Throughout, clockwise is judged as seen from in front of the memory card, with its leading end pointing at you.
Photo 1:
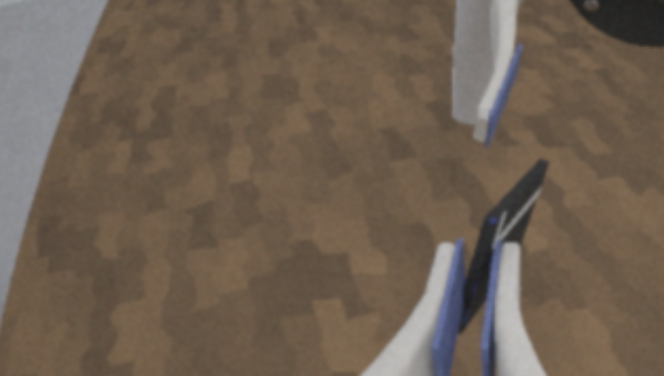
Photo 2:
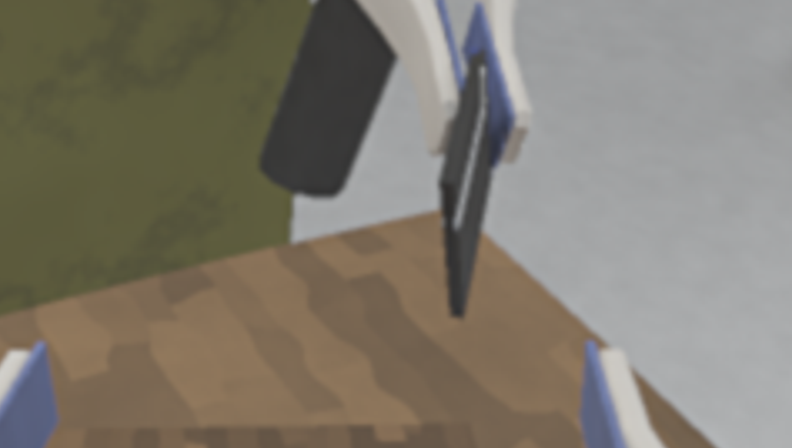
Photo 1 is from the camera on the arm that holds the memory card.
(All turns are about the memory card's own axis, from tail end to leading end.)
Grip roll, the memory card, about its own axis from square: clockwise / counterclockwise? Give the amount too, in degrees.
18° counterclockwise

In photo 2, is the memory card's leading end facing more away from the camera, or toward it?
toward
